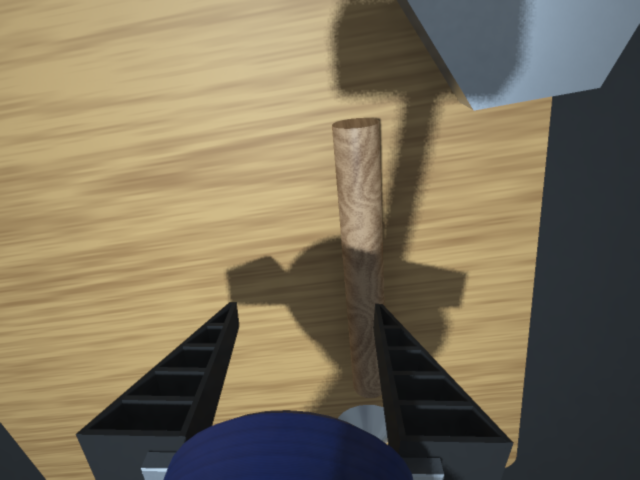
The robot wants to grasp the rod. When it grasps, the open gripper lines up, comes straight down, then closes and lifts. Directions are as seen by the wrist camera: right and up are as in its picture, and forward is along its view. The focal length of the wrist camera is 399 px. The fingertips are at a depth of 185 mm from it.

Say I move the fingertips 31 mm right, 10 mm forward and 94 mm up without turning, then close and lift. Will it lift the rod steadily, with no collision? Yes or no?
Yes
